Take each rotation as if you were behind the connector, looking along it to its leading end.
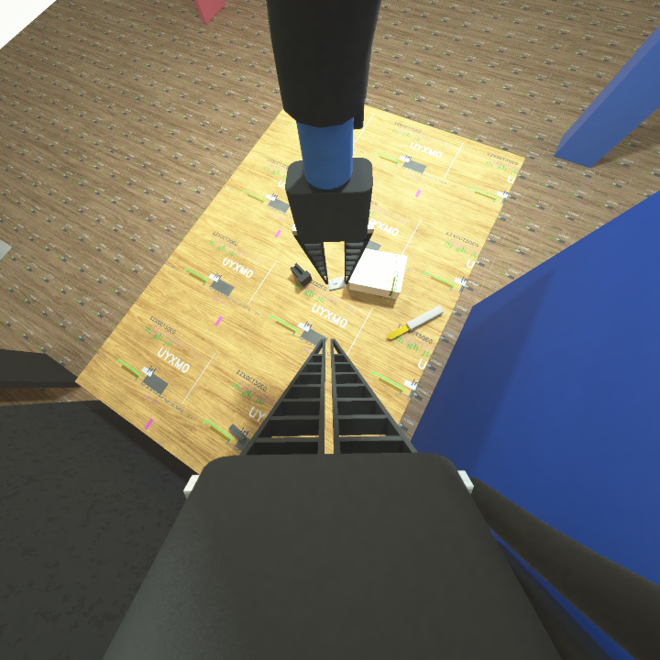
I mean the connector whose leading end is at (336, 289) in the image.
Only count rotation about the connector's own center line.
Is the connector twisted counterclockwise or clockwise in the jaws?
Clockwise
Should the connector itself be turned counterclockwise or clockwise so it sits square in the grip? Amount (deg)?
Counterclockwise, 26.4 degrees
